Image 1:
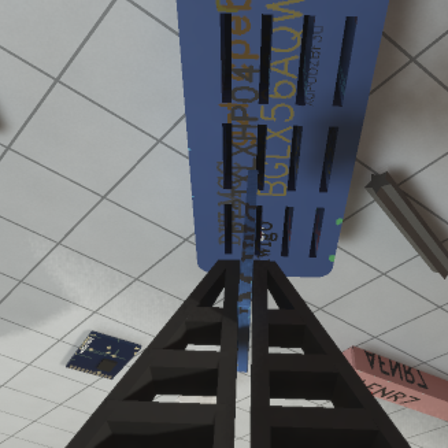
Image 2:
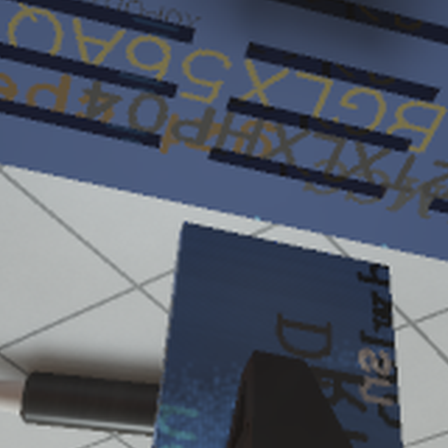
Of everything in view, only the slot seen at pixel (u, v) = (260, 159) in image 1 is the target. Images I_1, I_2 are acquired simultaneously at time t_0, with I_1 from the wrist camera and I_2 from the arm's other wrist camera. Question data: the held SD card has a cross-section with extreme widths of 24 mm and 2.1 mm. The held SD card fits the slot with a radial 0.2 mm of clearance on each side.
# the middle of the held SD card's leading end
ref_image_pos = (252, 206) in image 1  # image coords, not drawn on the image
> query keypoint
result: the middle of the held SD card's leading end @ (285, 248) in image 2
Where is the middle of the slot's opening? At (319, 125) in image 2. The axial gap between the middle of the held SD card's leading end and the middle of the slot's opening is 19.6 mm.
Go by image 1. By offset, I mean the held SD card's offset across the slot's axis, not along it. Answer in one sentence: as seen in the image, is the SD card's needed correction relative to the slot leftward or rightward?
Its needed correction is rightward.

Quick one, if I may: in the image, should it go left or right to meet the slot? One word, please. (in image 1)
right
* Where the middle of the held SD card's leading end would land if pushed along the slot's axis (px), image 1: (253, 148)
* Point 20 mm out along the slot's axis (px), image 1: (259, 218)
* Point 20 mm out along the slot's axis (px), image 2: (322, 246)

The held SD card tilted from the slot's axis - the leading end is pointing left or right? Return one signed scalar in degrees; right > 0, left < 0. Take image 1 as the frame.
1
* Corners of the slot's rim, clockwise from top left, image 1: (257, 124), (267, 124), (263, 190), (255, 189)

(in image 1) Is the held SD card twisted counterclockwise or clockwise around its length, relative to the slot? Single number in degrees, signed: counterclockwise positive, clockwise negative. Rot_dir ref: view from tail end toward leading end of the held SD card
0
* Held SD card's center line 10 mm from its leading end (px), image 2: (283, 323)

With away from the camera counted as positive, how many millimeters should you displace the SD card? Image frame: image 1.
4 mm

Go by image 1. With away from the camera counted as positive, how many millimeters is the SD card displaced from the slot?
-4 mm
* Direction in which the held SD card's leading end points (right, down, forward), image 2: [0.04, -0.64, 0.77]
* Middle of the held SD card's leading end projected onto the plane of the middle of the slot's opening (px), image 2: (286, 129)
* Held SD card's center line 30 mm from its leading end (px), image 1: (243, 331)
